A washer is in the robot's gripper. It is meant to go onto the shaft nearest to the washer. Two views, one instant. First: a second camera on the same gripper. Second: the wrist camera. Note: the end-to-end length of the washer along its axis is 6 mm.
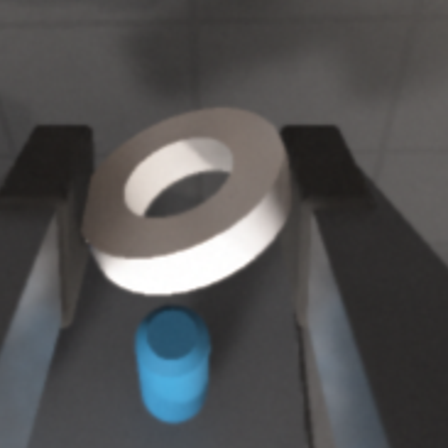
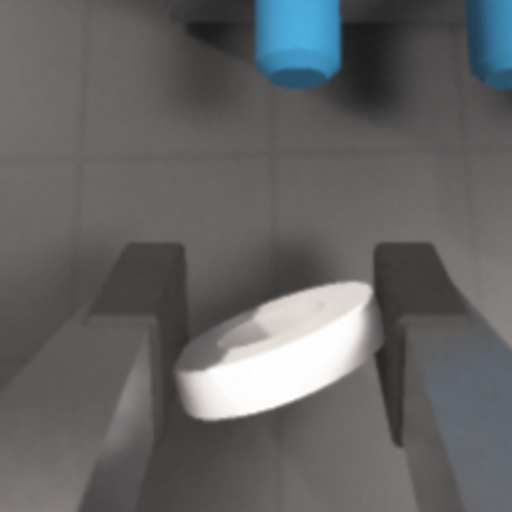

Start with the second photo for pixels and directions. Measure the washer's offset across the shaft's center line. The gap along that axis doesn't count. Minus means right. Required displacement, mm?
-4 mm

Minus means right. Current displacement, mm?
4 mm

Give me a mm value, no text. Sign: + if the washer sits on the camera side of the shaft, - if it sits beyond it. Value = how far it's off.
-2

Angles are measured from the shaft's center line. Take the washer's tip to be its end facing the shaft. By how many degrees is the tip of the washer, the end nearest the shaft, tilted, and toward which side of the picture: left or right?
20° to the left

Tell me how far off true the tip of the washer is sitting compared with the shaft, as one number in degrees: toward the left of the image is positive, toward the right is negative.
20°

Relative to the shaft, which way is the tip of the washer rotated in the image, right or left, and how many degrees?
Left, 20 degrees

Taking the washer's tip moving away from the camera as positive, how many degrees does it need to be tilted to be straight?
17°
